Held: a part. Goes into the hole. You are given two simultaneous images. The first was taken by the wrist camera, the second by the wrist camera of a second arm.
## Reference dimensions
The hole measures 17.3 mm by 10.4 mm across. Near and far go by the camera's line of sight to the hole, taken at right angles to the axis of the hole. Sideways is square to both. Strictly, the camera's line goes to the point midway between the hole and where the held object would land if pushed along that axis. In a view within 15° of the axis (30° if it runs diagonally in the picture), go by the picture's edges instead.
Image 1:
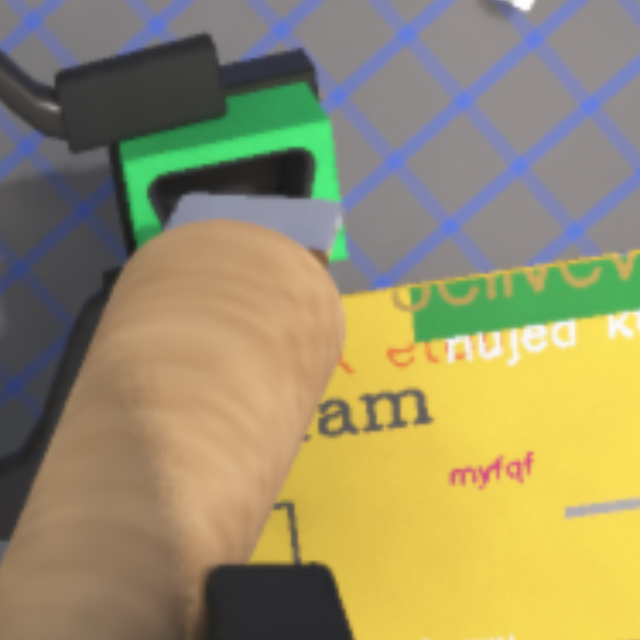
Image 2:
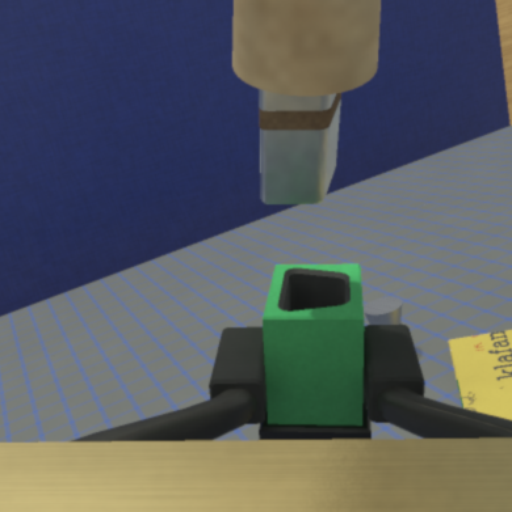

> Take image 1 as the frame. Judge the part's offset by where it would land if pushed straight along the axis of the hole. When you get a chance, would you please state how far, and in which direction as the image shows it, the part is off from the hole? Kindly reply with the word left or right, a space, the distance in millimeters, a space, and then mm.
right 1.4 mm
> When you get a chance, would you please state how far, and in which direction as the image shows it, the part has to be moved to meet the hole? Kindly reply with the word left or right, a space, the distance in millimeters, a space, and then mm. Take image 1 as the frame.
left 1.4 mm
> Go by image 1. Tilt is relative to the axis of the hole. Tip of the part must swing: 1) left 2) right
1
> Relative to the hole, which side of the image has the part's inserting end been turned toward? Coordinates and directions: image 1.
Right
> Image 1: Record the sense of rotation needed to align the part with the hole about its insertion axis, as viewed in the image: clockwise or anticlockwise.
anticlockwise
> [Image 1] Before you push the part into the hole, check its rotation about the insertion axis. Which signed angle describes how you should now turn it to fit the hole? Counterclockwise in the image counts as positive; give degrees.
+9°
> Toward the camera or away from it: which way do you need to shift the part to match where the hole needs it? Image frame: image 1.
Away
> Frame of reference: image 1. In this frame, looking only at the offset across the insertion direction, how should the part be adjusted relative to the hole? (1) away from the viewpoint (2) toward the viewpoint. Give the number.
1
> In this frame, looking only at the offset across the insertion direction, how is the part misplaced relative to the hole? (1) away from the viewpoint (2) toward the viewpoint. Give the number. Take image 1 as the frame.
2
